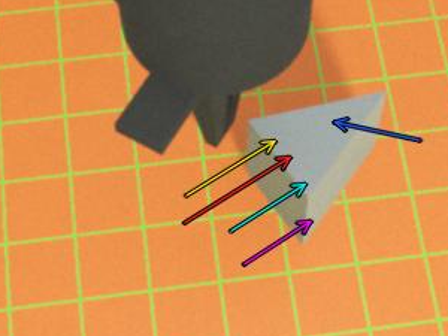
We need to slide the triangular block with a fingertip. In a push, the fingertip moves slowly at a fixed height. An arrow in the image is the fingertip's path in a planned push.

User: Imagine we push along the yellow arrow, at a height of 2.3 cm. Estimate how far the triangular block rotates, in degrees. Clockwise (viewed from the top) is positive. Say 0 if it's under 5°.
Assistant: 36
